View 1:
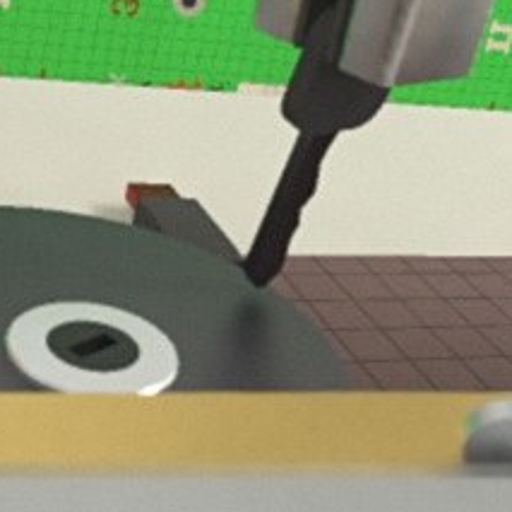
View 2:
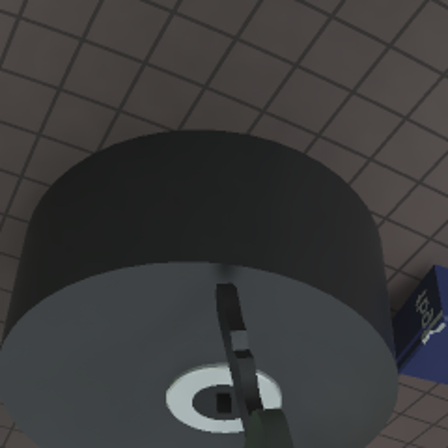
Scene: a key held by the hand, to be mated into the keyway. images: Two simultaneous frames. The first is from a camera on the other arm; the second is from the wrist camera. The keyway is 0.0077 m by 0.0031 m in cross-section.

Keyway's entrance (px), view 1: (93, 345)
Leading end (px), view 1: (256, 282)
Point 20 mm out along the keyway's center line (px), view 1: (118, 212)
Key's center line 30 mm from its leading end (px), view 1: (324, 124)
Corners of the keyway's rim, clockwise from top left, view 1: (65, 348), (104, 333), (120, 343), (81, 358)
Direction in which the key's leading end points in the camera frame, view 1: [-0.33, 0.87, 0.36]
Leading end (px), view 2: (223, 287)
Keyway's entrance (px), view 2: (223, 403)
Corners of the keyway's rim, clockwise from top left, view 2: (215, 392), (230, 392), (231, 413), (217, 413)
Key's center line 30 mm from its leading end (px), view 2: (258, 434)
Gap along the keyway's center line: 0.000 m
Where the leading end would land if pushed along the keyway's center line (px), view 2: (223, 285)
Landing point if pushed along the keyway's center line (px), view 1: (255, 285)
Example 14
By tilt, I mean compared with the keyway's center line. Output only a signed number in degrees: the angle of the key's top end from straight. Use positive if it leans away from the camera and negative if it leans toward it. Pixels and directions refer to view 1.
-7
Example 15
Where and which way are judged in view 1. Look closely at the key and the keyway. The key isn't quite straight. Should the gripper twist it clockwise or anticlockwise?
anticlockwise
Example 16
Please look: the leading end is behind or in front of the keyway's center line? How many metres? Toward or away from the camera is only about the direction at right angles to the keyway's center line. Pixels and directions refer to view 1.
Behind, 0.029 m
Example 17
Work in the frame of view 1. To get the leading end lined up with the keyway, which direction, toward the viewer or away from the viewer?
Toward
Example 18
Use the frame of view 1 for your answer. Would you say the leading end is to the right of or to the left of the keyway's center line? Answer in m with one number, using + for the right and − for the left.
0.022
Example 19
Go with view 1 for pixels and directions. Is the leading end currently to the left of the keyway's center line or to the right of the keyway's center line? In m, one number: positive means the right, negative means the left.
0.022
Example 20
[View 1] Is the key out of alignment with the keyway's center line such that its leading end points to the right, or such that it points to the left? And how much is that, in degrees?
Left, 9 degrees
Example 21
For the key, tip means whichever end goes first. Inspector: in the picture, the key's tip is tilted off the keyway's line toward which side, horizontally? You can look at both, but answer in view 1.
Left
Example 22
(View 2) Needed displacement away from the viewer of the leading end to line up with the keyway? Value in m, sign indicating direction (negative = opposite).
0.036
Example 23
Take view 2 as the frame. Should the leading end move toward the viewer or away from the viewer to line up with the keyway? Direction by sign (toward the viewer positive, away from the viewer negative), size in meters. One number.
-0.036
